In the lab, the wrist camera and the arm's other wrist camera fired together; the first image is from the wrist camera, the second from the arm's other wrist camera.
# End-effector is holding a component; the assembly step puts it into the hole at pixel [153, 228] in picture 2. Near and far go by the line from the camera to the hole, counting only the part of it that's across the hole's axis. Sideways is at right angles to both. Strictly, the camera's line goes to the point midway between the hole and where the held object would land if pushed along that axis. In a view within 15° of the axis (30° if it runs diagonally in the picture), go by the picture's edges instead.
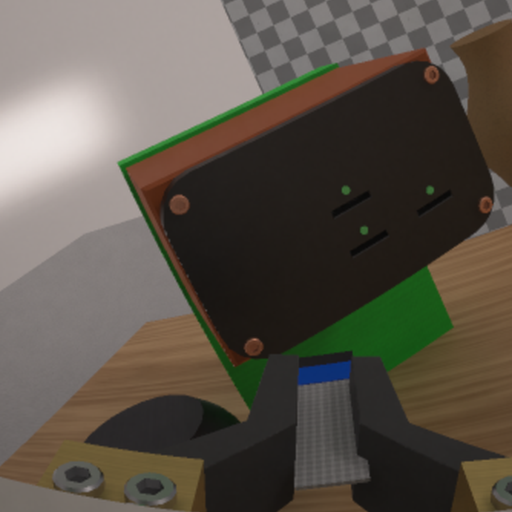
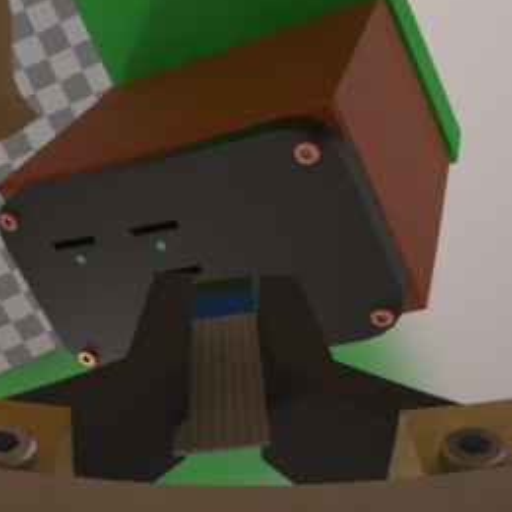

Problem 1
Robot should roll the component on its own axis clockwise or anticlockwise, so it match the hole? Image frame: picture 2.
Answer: anticlockwise
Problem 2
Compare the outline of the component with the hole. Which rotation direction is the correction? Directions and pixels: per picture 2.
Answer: Counterclockwise
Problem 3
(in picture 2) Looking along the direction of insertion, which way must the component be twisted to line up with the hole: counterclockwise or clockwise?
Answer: counterclockwise
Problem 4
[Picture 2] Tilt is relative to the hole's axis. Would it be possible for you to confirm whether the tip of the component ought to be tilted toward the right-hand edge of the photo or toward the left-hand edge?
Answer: It ought to be tilted toward the right-hand edge.
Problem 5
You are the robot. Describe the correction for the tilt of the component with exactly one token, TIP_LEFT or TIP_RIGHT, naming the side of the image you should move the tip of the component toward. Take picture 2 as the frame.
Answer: TIP_RIGHT
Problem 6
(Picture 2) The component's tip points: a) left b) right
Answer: a
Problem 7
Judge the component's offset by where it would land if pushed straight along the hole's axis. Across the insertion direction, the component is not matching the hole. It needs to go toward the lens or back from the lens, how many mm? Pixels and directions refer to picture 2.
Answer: Back from the lens, 24 mm.
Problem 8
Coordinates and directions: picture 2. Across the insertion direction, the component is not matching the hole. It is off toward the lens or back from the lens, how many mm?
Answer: Toward the lens, 24 mm.
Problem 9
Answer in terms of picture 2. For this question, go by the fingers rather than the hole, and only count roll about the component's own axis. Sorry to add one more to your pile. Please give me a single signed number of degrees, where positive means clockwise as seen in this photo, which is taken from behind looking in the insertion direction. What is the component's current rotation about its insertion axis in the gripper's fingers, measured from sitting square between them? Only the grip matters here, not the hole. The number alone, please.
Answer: -11
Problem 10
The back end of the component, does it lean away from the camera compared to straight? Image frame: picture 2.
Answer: No
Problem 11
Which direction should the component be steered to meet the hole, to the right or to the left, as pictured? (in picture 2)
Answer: It should be steered to the left.
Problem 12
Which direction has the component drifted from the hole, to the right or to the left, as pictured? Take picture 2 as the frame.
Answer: It has drifted to the right.
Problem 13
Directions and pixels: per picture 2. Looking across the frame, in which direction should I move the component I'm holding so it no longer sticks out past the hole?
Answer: To the left.
